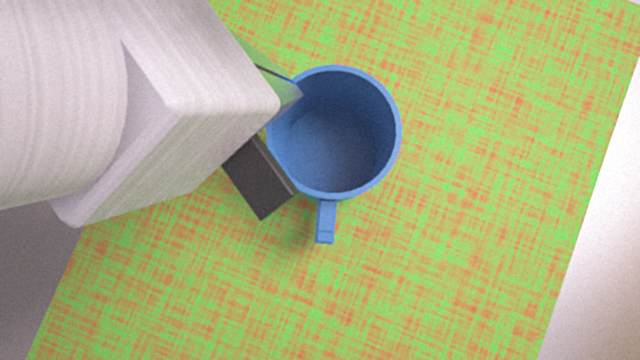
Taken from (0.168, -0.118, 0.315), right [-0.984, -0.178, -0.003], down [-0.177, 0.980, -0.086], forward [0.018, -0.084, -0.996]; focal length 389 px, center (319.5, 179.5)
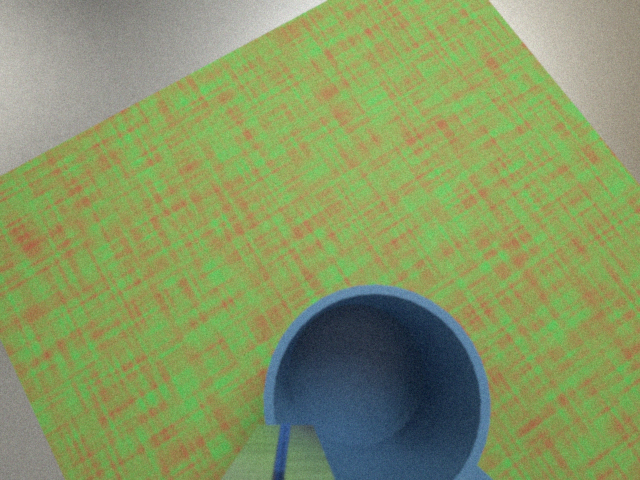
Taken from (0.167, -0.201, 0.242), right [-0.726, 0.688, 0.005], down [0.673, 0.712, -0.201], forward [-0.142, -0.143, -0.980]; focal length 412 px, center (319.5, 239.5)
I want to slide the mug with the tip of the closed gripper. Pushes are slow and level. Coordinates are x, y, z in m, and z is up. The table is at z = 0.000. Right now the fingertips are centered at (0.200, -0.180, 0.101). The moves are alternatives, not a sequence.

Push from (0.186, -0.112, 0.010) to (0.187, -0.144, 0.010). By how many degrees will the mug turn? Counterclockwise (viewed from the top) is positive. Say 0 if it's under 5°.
-17

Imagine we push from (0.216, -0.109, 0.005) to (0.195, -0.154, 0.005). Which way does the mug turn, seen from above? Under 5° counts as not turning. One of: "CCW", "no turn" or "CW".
CW

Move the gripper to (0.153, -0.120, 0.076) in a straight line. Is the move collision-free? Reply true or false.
false
